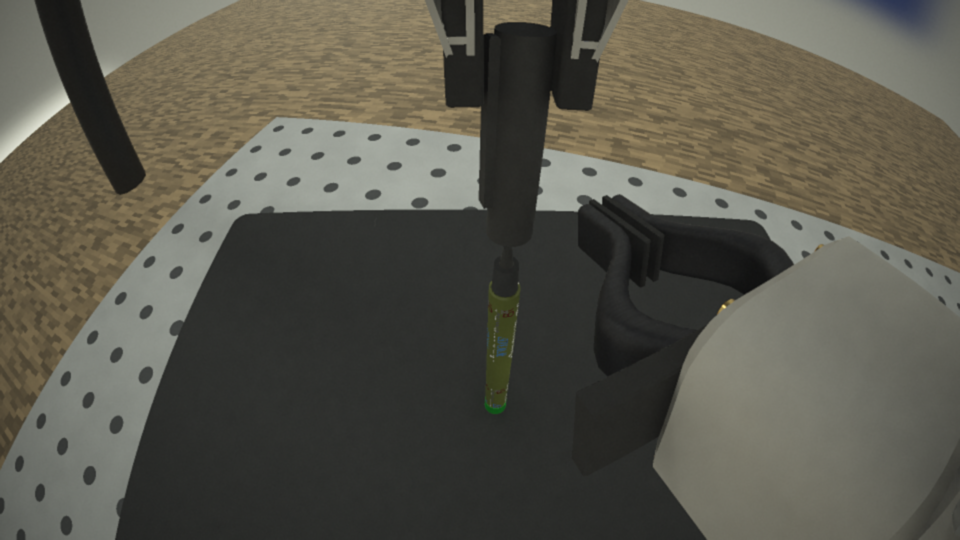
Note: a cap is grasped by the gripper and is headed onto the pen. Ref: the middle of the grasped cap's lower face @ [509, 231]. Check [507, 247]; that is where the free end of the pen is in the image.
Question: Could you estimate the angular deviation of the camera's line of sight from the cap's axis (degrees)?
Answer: 48.9 degrees
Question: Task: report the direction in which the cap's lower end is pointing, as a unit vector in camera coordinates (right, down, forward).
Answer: [-0.02, 0.69, 0.72]
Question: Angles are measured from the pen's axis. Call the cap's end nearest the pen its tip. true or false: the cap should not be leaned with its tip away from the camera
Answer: false
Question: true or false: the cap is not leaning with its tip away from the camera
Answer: true
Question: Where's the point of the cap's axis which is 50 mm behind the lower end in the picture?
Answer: [523, 62]
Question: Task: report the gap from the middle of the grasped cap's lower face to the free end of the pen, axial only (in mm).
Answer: 8.6 mm
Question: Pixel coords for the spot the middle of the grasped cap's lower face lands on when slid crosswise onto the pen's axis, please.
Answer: [509, 226]
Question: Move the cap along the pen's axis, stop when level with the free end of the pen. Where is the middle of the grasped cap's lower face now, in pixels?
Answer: [507, 252]
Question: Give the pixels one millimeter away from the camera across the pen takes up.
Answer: 2.3
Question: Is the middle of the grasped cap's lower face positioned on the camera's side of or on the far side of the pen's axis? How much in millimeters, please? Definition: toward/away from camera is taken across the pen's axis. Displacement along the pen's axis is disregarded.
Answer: Camera's side, 2.2 mm
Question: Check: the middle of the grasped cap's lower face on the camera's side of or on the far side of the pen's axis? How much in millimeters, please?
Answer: Camera's side, 2.2 mm
